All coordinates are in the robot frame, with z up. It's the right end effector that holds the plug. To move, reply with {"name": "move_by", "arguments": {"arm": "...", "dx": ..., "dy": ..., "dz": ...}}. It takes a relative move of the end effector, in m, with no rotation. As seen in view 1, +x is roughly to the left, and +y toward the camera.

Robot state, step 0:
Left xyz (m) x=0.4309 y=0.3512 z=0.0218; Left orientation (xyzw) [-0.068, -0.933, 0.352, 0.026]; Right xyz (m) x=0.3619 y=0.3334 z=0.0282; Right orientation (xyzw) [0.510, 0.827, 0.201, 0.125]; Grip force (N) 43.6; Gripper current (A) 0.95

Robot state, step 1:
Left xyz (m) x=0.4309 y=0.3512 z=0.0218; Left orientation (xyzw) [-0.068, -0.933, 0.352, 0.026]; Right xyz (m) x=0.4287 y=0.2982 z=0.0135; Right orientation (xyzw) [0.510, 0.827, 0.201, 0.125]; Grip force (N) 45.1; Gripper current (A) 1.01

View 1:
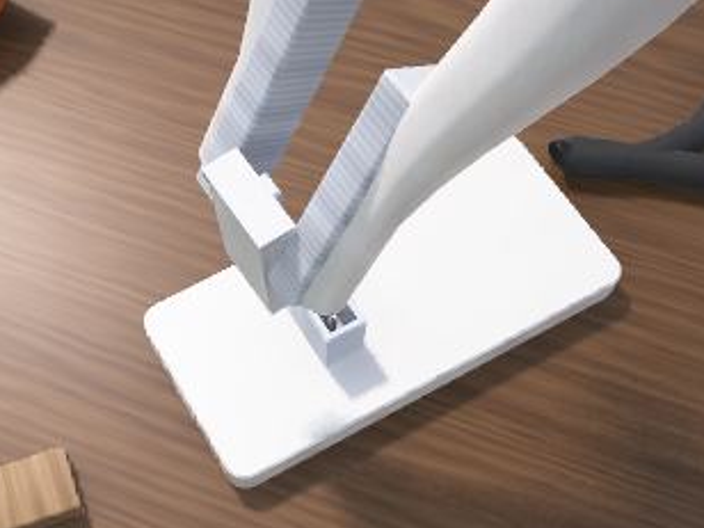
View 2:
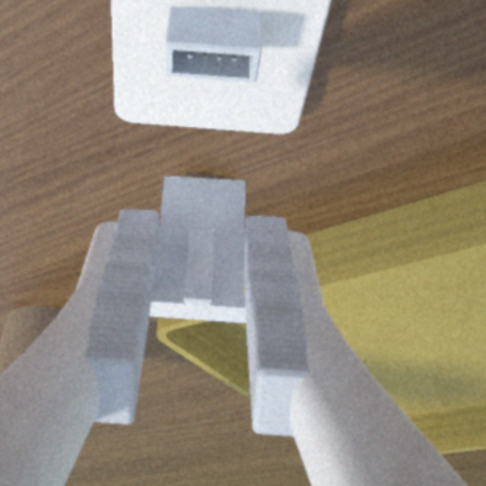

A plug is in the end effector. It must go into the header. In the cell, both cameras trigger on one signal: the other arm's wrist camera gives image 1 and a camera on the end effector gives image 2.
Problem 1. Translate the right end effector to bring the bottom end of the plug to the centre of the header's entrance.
{"name": "move_by", "arguments": {"arm": "right", "dx": -0.0105, "dy": -0.0049, "dz": -0.0167}}
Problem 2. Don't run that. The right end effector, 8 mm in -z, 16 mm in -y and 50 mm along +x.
{"name": "move_by", "arguments": {"arm": "right", "dx": 0.0500, "dy": -0.0160, "dz": -0.0080}}
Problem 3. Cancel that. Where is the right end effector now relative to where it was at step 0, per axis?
x=0.0668 y=-0.0352 z=-0.0147
